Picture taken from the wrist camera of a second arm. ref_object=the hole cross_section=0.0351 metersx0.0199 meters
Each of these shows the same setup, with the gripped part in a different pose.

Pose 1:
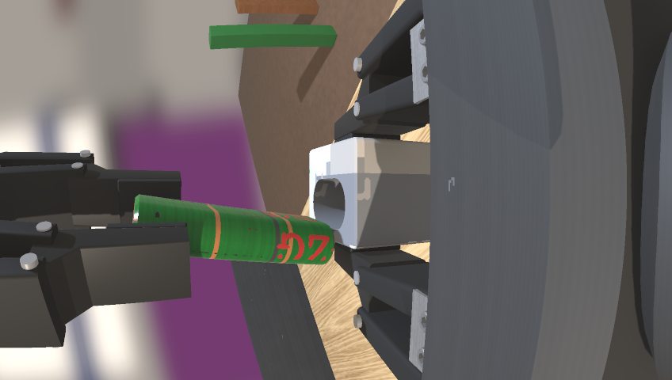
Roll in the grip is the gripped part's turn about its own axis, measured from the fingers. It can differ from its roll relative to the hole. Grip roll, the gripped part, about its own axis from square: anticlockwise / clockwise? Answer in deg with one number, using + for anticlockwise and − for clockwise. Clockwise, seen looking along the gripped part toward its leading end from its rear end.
18

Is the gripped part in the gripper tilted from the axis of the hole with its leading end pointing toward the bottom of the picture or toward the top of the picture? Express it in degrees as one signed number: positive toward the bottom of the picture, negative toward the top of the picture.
7
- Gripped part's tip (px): (315, 239)
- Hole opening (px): (327, 203)
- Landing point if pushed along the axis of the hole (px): (328, 238)

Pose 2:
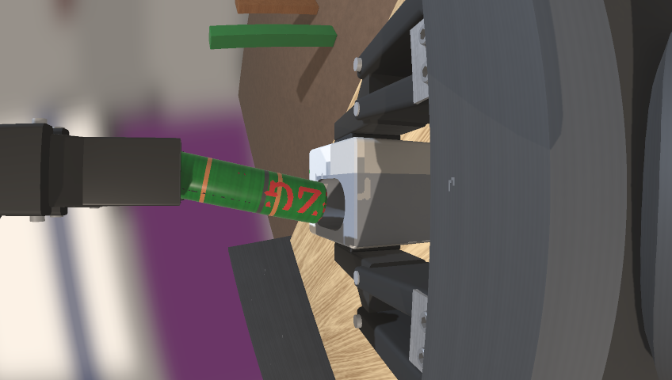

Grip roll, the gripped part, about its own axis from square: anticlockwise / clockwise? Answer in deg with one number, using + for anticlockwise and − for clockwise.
0

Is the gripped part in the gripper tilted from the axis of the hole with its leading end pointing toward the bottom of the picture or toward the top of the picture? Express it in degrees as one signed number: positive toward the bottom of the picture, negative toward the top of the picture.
12
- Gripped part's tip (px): (313, 202)
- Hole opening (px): (327, 203)
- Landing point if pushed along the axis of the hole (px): (327, 202)

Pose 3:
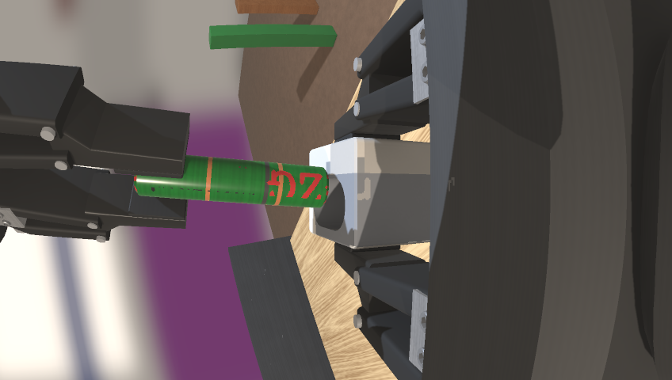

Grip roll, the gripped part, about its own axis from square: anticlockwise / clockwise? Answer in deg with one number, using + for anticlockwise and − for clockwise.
-29

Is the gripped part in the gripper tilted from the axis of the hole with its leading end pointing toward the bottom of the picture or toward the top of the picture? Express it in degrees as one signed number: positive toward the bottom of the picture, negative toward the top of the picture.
4

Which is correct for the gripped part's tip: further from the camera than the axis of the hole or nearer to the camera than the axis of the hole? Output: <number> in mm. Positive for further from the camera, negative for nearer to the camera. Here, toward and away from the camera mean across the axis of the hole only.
2.1
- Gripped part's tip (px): (317, 188)
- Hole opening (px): (327, 203)
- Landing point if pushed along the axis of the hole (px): (325, 188)
